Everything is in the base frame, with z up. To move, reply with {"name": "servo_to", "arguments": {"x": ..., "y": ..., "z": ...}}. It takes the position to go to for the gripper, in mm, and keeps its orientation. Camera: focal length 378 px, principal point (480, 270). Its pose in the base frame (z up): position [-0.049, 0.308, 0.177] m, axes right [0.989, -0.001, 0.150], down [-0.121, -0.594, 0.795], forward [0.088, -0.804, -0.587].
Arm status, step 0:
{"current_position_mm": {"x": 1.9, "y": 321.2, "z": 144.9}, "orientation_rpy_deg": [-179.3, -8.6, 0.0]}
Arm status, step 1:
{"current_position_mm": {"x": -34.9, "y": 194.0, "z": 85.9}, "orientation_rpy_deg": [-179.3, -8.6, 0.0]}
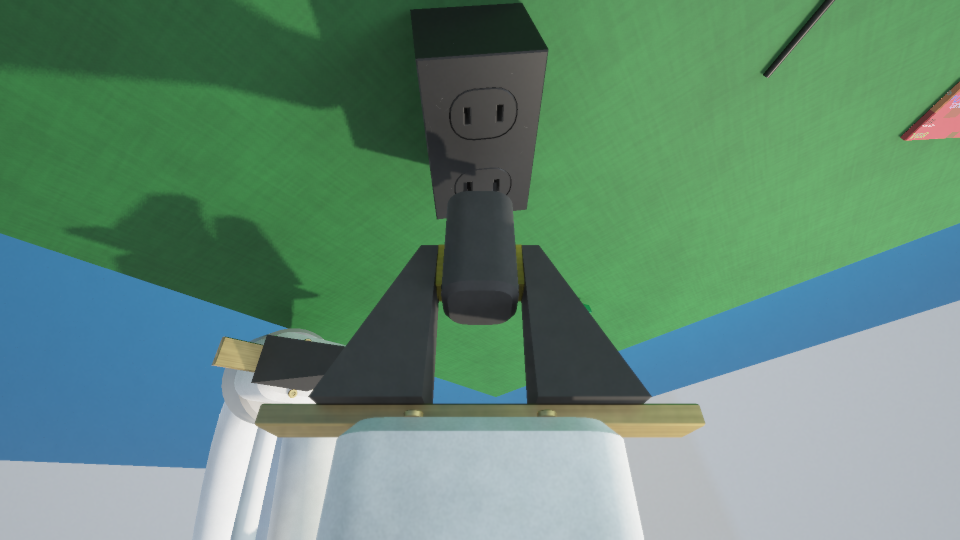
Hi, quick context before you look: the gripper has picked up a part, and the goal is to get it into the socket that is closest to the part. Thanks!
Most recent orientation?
[-179.3, -8.6, 0.0]
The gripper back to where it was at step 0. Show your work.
Now at {"x": -34.9, "y": 194.0, "z": 85.9}
Move by {"x": 36.8, "y": 127.2, "z": 59.0}
x: -34.9 + 36.8 = 1.9
y: 194.0 + 127.2 = 321.2
z: 85.9 + 59.0 = 144.9
So: {"name": "servo_to", "arguments": {"x": 1.9, "y": 321.2, "z": 144.9}}
